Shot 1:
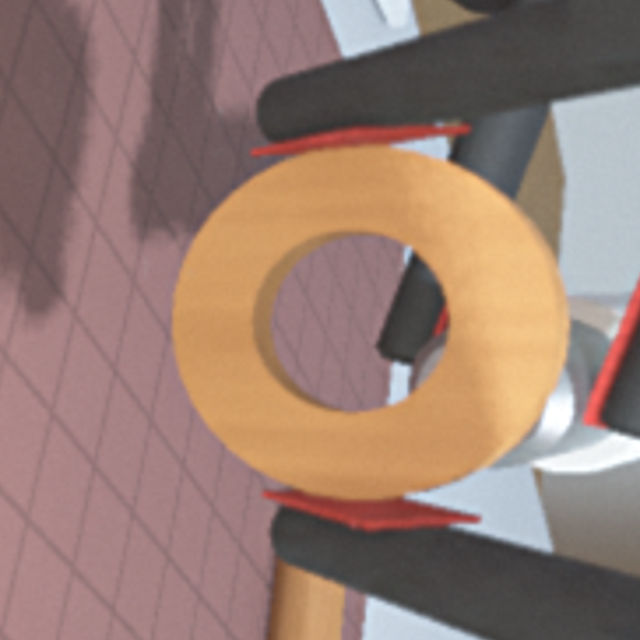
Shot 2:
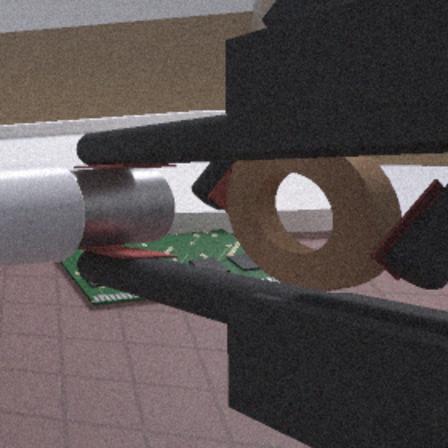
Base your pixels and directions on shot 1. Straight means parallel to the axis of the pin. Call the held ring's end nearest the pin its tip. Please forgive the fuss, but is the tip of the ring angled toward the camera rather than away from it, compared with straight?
No

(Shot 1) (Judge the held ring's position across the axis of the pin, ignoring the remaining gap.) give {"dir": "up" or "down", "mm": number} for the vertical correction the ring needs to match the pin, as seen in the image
{"dir": "down", "mm": 10.3}

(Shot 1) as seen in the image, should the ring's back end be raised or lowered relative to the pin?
it should be lowered.
